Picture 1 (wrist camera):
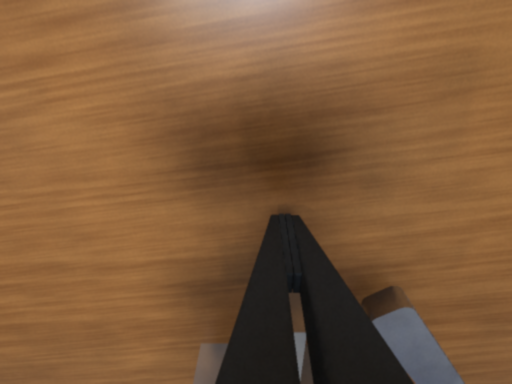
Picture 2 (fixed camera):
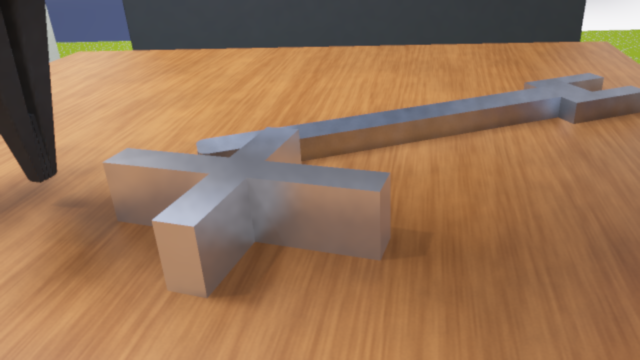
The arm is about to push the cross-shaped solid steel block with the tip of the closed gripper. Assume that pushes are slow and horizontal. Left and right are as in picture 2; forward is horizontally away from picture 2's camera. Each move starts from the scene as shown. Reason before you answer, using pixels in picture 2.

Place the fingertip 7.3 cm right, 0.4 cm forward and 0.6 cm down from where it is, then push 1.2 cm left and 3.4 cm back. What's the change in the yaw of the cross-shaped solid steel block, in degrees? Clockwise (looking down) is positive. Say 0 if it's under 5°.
Center of mass: [241, 198]
Path: [198, 178] to [154, 213]
Looking along the push, its line passes 3.8 cm right of the center of mass.
Pushing on the right turns it counterclockwise.
Answer: -24

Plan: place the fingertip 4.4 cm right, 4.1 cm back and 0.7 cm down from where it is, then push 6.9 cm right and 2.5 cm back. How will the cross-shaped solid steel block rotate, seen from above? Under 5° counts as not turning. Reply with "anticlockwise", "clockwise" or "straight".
Center of mass: [241, 198]
Path: [107, 229] to [265, 254]
Looking along the push, its line passes 2.5 cm right of the center of mass.
Pushing on the right turns it counterclockwise.
Answer: anticlockwise

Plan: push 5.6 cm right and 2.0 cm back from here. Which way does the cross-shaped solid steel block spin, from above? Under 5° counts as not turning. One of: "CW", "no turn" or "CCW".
Center of mass: [241, 198]
Path: [43, 177] to [146, 190]
Looking along the push, its line passes 0.2 cm right of the center of mass.
That leaves almost no lever to turn it.
Answer: no turn

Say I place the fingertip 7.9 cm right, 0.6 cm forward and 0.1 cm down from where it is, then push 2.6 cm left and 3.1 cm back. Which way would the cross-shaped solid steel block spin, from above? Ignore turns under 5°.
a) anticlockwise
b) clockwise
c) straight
Center of mass: [241, 198]
Path: [208, 167] to [135, 199]
Looking along the push, its line passes 4.3 cm right of the center of mass.
Pushing on the right turns it counterclockwise.
Answer: a

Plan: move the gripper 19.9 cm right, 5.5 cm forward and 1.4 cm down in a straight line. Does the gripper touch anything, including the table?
Path of the gripper's tip: [43, 177] to [434, 140]
Height above the table: 1.4 cm to 0.0 cm
After 7.0 cm, a finger hits the wrench at [203, 153].
Answer: Yes.

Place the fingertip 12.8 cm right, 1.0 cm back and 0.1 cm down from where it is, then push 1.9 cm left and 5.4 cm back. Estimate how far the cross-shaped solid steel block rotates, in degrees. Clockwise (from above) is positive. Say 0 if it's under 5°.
Center of mass: [241, 198]
Path: [308, 174] to [253, 239]
Looking along the push, its line passes 1.7 cm left of the center of mass.
Pushing on the left turns it clockwise.
Answer: 32
